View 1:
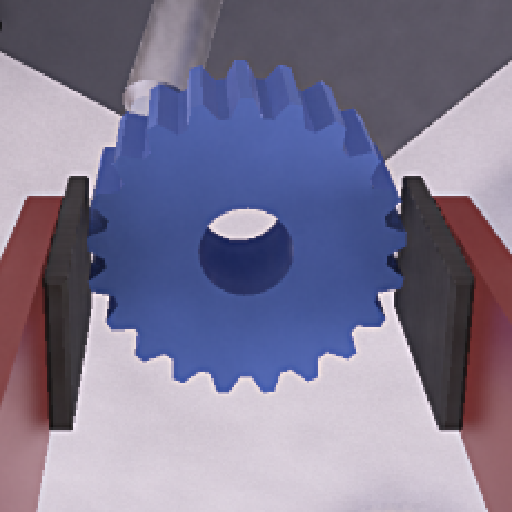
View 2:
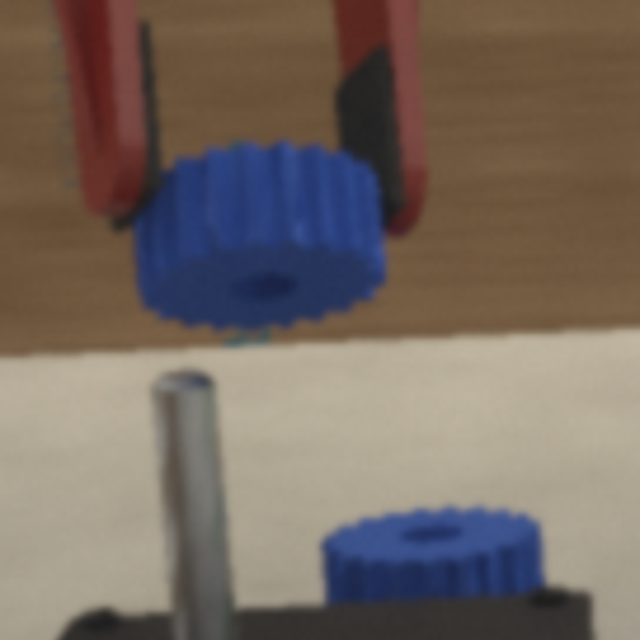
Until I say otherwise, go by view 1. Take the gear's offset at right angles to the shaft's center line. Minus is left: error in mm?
11.9 mm

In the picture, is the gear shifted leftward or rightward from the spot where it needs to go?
It's shifted rightward.

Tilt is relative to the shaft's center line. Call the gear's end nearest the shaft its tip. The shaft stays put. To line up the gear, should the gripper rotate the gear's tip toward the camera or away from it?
Rotate the tip 31° toward the camera.

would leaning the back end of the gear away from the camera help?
yes

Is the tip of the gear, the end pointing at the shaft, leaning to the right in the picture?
No

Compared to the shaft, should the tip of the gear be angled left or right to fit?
Right.
